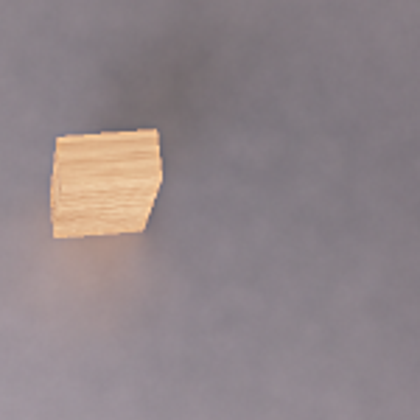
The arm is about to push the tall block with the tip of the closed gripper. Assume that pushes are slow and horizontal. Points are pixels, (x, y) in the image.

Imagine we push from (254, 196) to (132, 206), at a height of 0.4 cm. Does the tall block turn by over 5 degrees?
No

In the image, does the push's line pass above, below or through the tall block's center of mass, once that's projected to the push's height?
Through it

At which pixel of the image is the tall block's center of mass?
(102, 186)

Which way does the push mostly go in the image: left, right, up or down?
left
